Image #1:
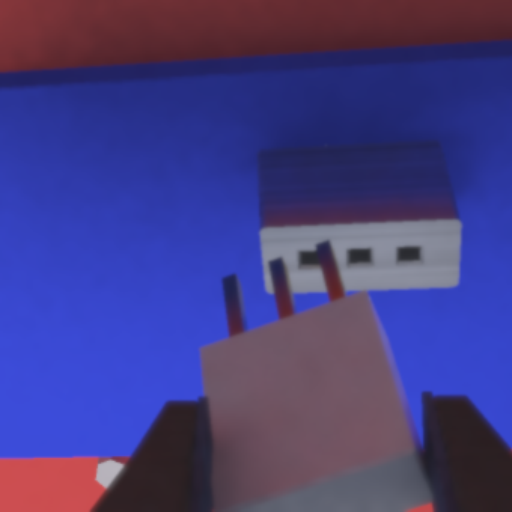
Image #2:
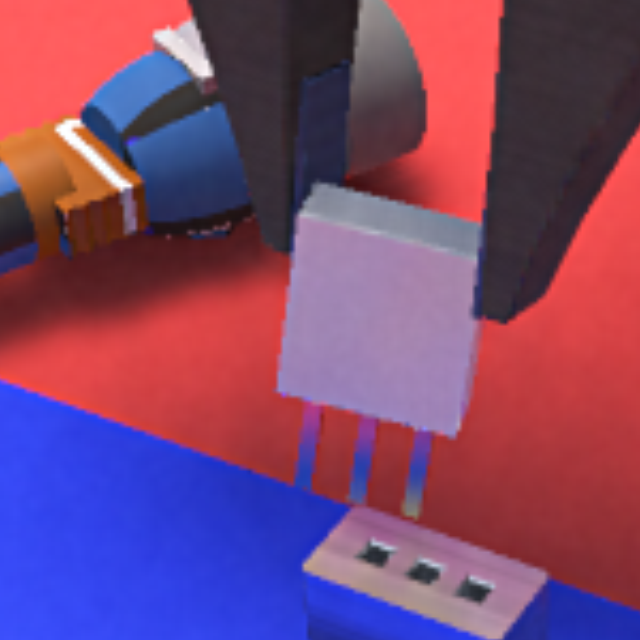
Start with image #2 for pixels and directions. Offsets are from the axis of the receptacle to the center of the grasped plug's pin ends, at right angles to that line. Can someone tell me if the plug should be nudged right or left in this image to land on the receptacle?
It should be nudged right.

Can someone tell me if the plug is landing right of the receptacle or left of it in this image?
It's landing left of it.

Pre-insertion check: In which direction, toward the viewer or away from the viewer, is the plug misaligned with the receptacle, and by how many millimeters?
Away from the viewer, 7 mm

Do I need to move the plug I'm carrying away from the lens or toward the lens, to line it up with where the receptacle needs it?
I need to move it toward the lens.

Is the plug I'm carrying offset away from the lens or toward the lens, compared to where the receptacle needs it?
It's offset away from the lens.

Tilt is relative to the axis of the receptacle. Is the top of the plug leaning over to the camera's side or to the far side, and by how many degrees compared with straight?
To the far side, 5.0 degrees.

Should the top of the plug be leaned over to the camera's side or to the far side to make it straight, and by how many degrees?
To the camera's side, 5.0 degrees.

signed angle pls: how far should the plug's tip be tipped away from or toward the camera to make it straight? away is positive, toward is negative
+5.0°

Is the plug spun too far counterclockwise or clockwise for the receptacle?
Counterclockwise

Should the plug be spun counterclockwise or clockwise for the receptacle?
Clockwise

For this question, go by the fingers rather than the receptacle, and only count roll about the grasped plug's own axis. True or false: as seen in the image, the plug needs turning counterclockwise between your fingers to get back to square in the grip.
False

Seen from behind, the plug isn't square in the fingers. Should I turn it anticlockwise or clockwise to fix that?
clockwise

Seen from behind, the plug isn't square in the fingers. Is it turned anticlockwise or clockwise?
anticlockwise

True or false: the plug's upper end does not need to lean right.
true

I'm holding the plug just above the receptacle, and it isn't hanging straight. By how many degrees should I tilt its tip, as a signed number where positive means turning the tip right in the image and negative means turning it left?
9.9°
